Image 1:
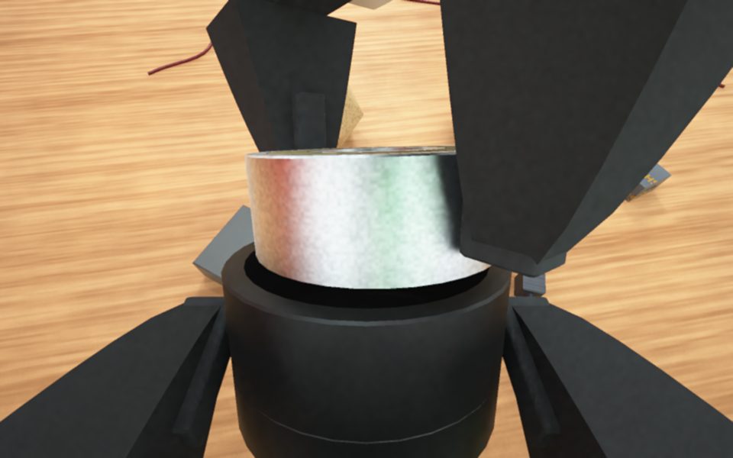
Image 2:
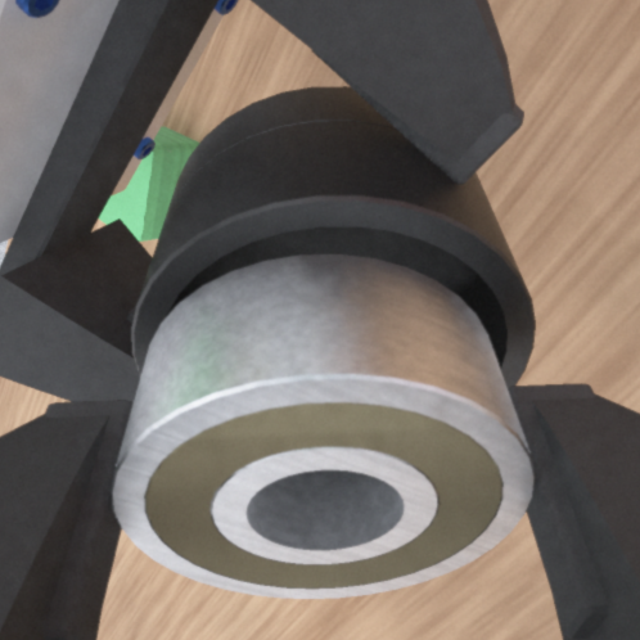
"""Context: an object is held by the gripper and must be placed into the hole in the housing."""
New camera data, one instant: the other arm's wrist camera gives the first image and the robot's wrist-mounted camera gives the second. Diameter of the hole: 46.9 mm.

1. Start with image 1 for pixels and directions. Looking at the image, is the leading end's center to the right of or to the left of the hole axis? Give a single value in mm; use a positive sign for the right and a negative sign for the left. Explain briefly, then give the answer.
Leading end at x=378, y=238, hole at x=366, y=253
Gap along the axis ≈ 3.3 mm
Pushed straight in, it lands at x=377, y=254
Its miss has a component of 11.4 px to the right
Scale that way ≈ 4.97 px/mm
Offset = 11.4 / 4.97 = 2.3 mm
So: 2.3
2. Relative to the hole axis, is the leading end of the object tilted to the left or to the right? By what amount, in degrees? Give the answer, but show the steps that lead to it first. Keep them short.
Leading end at x=378, y=238
10 mm back along its center line: x=377, y=188
If it were straight, that would be at x=378, y=188
The difference has a component of 1.5 px to the left
At about 5.26 px/mm, that's 1.5 / 5.26 = 0.3 mm
Its tail end leans asin(0.3 / 10) = 2° that way, so its leading end points to the right
So: Right, 2°
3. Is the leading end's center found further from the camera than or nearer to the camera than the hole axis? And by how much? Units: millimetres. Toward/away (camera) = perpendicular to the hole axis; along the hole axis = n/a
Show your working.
Image 1: leading end at x=378, y=238, hole at x=366, y=253
Image 2: leading end at x=320, y=390, hole at x=334, y=364
Let g be the gap along the axis, d the offset away from image 1's camera, and s the offset to the right in image 1
s ≈ 2.3 mm
In image 1 it looks 2.8 mm out along the axis: 0.95 g + 0.32 d - 0.01 s = 2.8
In image 2 it looks -2.1 mm across the axis (right is positive): 0.78 d - 0.63 s = -2.1
Solving: g = 3.3 mm, d = -0.8 mm
So: Nearer, 0.8 mm
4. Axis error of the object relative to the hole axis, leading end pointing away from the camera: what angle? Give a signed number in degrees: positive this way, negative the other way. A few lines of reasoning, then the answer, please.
If it were straight, the object would be seen about 74° from end-on
It's seen about 73° from end-on
Its tail end leans 74 - 73 = 1° nearer to the camera, so its leading end points further from the camera
So: 1
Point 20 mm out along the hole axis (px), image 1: x=366, y=152
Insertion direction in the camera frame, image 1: [0.00, 0.97, 0.25]
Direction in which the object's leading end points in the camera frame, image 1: [0.03, 0.97, 0.26]
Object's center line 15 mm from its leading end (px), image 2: x=324, y=494
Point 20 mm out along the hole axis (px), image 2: x=341, y=504
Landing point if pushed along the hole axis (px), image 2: x=320, y=371
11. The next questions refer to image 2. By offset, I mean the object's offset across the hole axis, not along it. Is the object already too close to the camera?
No
